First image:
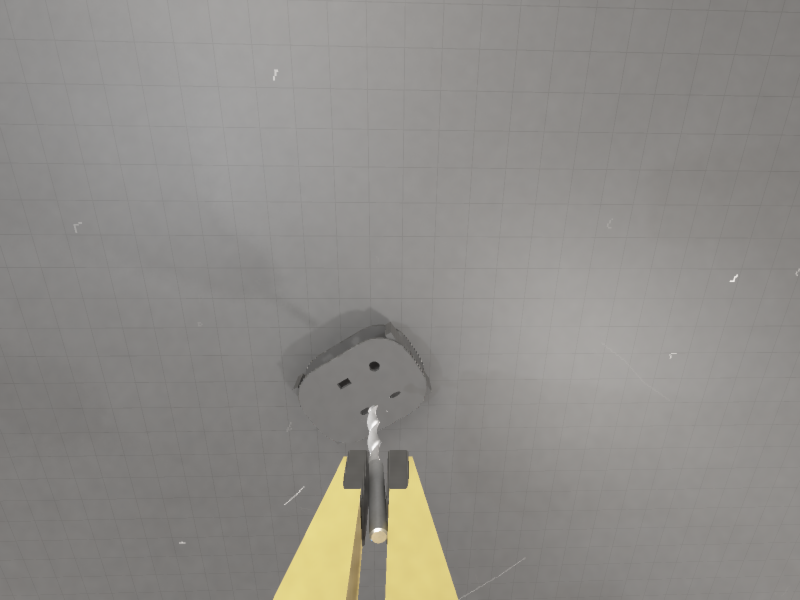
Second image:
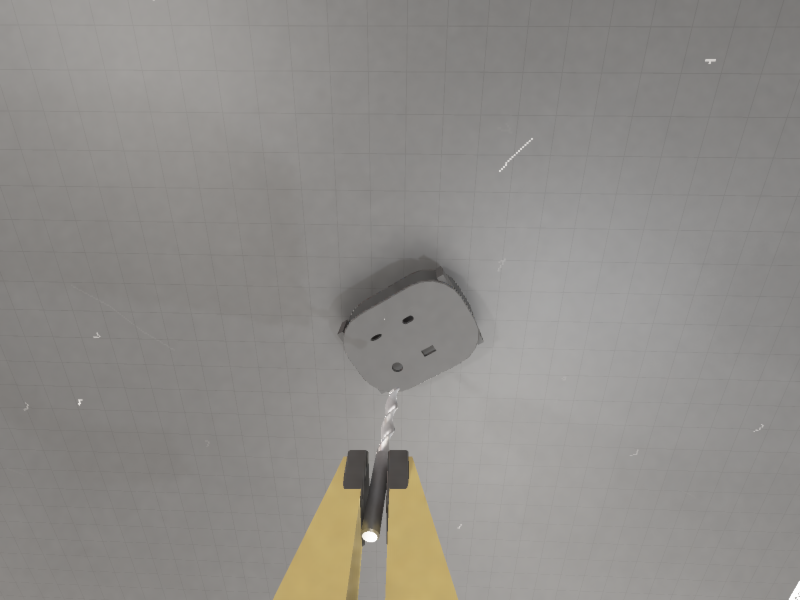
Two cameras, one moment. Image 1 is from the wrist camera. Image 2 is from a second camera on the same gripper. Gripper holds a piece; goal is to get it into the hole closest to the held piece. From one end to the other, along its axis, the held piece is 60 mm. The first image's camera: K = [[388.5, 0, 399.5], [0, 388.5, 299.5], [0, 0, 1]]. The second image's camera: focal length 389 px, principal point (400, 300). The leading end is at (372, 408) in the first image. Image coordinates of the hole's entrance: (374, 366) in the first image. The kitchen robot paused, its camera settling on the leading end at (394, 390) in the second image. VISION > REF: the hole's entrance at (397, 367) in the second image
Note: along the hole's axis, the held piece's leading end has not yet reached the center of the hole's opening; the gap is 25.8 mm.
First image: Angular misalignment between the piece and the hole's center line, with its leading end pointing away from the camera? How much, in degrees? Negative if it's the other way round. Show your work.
If it were straight, the piece would be seen about 34° from end-on
It's seen about 32° from end-on
Its back end leans 34 - 32 = 2° toward the camera, so its leading end points away from the camera
Final answer: 2
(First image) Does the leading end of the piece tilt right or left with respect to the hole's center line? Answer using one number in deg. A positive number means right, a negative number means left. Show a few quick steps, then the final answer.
Leading end at (372, 408)
50 mm back along its center line: (377, 506)
If it were straight, that would be at (366, 513)
The difference has a component of 10.2 px right
At about 3.6 px/mm, that's 10.2 / 3.6 = 2.8 mm
Its back end leans asin(2.8 / 50) = 3° that way, so its leading end points left
Final answer: -3
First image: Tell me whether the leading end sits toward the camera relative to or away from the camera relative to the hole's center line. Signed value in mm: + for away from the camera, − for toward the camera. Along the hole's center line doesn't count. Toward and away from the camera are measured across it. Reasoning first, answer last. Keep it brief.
The first image: leading end at (372, 408), hole at (374, 366)
The second image: leading end at (394, 390), hole at (397, 367)
Let g be the gap along the axis, d the offset away from the first image's camera, and s the offset to the right in the first image
s ≈ 0.5 mm
In the first image it looks 16.6 mm out along the axis: 0.48 g + 0.88 d = 16.6
In the second image it looks 9.2 mm out along the axis: 0.52 g - 0.85 d - 0.01 s = 9.2
Solving: g = 25.7 mm, d = 4.9 mm
Final answer: 4.9
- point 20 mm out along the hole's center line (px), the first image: (372, 389)
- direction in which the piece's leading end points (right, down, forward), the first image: [-0.09, -0.28, 0.96]
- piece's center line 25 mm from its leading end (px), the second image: (386, 436)
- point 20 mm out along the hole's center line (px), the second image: (395, 392)
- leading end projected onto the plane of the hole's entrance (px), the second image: (397, 357)
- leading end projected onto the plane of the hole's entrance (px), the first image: (374, 376)
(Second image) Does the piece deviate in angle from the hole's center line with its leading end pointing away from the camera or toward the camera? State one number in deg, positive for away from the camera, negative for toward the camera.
-3
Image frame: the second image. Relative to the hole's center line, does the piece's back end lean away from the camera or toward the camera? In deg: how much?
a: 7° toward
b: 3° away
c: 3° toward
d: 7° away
b
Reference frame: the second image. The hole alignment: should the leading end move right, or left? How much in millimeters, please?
right, 0.5 mm
